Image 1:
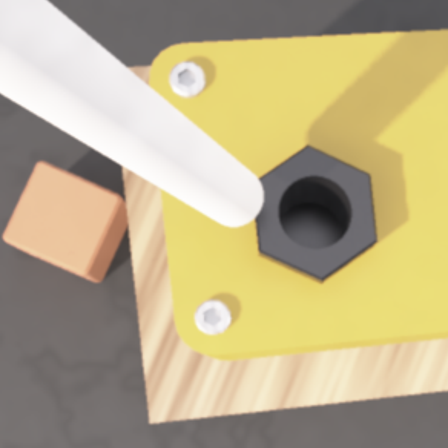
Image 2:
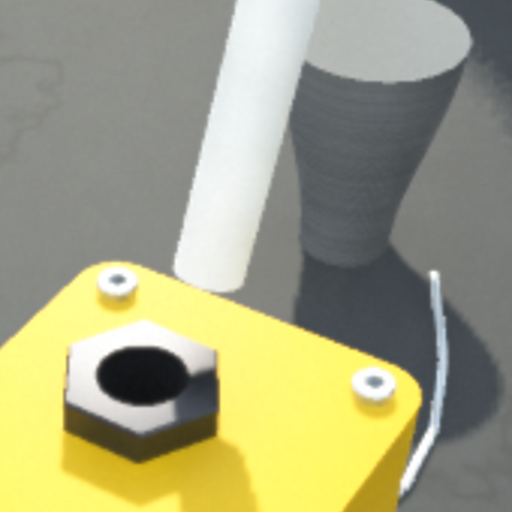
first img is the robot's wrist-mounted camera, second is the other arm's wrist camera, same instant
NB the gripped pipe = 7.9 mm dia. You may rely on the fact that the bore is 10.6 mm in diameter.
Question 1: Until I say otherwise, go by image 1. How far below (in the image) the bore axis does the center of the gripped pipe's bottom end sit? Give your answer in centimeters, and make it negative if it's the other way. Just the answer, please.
-0.05
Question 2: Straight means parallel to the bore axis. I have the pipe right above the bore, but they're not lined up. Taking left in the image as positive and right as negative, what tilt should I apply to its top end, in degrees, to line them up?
-15°
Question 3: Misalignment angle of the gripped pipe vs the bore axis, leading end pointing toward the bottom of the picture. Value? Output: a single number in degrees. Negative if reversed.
1
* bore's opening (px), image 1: x=315, y=212
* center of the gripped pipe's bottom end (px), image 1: x=234, y=196
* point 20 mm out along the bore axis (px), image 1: x=322, y=184
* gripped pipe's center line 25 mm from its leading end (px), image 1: x=166, y=148
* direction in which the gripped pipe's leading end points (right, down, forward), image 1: [0.10, 0.04, 0.99]
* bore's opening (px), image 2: x=142, y=374
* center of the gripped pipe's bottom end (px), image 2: x=208, y=274
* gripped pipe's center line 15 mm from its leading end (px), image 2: x=241, y=146
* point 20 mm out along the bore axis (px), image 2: x=148, y=224
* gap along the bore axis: 0.75 cm
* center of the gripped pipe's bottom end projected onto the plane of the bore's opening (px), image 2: x=204, y=327
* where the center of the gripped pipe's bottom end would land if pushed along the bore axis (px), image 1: x=236, y=206
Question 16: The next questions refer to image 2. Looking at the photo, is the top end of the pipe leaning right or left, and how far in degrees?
Right, 9°
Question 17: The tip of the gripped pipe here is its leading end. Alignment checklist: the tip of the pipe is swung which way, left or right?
left
